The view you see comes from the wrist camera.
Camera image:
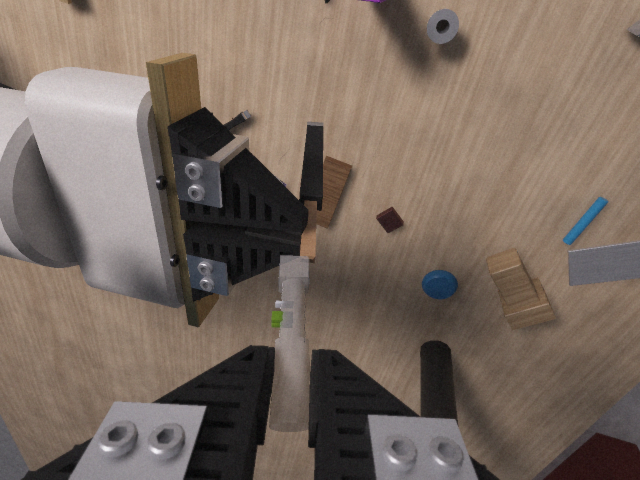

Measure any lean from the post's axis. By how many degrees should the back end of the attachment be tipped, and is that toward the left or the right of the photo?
3°, toward the left.

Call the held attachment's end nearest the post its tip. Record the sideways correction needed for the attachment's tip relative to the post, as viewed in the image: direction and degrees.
Right, 3°

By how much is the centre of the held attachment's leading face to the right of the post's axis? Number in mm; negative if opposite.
-4

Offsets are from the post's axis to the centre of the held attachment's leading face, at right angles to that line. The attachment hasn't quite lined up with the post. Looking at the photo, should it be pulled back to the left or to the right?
It should be pulled back to the right.

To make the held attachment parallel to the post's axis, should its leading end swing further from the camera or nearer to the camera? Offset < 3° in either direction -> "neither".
Further

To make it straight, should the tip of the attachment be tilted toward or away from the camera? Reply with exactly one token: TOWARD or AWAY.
AWAY

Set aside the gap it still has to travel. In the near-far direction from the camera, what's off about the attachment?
It's too far from the camera.

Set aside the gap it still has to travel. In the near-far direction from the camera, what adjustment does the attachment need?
Move it nearer the camera.

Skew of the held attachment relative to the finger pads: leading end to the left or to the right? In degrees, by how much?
Left, 3°

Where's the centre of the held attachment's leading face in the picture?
(294, 263)

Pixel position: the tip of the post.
(307, 260)

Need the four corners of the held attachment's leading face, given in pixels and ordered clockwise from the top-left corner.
(280, 254), (309, 255), (308, 271), (280, 270)

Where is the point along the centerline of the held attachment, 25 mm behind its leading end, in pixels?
(292, 321)

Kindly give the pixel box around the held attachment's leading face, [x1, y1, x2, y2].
[280, 254, 309, 271]

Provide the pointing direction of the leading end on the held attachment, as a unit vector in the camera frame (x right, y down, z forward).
[-0.03, -0.63, 0.78]

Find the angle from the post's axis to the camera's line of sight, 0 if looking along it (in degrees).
37°

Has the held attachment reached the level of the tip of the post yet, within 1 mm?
Yes

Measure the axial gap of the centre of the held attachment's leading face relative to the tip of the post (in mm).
1 mm

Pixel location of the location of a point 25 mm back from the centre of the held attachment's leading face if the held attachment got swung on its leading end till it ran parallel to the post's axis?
(289, 316)

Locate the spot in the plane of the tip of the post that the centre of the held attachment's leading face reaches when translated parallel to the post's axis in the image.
(294, 262)

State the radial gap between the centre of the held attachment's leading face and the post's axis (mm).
4 mm
